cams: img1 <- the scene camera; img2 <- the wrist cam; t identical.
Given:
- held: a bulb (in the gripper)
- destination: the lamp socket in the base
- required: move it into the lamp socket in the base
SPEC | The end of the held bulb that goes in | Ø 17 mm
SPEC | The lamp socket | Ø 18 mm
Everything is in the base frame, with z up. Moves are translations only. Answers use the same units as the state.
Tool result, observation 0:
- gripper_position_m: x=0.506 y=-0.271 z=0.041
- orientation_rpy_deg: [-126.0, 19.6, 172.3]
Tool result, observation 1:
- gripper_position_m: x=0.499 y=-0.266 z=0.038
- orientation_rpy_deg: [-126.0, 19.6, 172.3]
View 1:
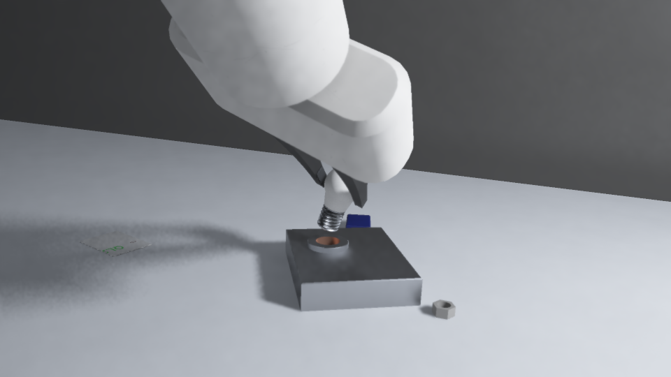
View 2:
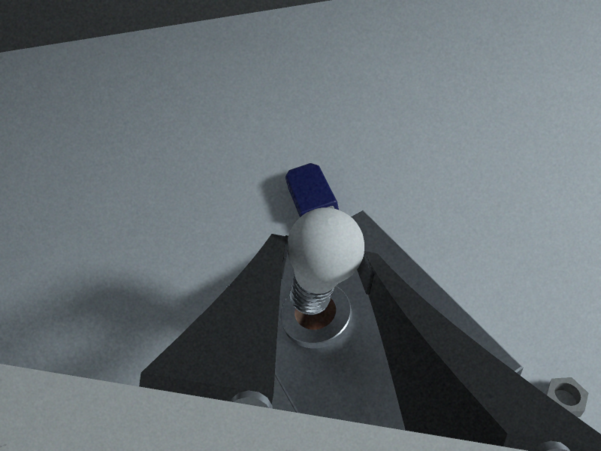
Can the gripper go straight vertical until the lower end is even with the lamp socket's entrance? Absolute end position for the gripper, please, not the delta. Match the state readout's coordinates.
x=0.499 y=-0.266 z=0.026

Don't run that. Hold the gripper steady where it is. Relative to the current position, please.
x=0.000 y=0.000 z=0.000
